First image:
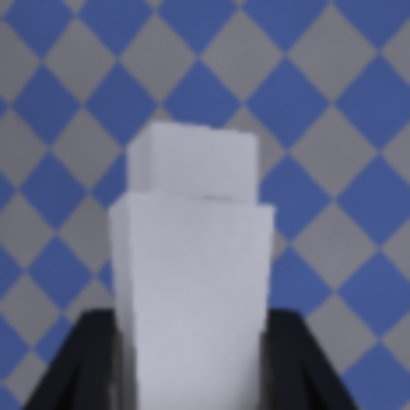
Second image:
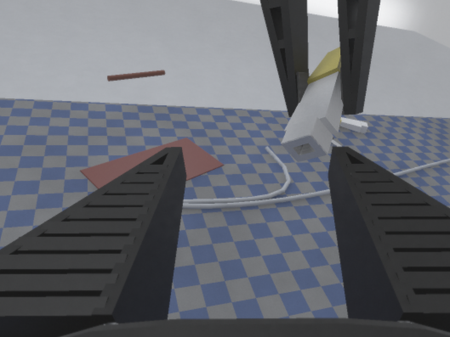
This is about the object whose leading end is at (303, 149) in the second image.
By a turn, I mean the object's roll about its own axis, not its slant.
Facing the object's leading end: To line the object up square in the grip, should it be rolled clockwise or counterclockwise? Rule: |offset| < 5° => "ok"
Clockwise
